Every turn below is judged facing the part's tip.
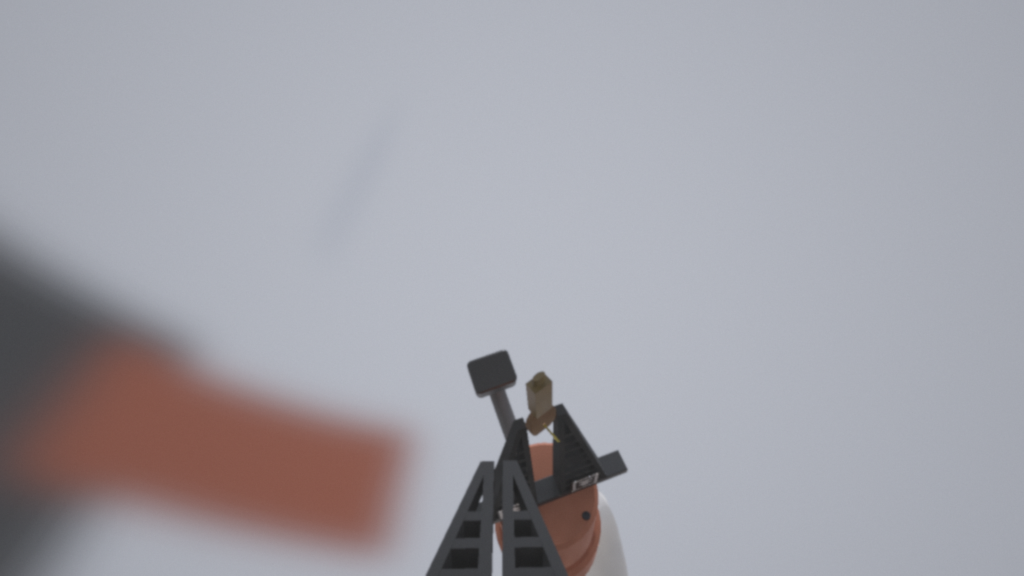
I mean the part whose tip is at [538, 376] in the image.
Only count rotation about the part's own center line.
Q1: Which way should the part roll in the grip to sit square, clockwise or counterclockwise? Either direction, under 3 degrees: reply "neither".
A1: clockwise
